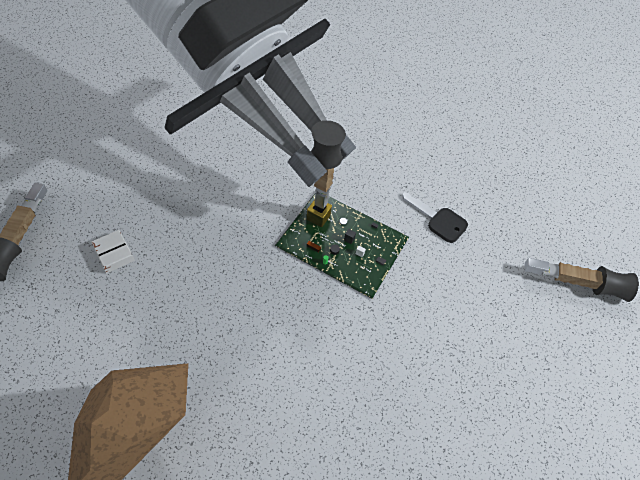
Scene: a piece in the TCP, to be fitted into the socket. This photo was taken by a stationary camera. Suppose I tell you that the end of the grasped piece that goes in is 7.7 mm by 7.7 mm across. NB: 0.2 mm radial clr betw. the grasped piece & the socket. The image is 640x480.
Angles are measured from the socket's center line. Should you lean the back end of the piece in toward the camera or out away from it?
away
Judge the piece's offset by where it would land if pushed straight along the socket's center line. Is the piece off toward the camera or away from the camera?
away from the camera
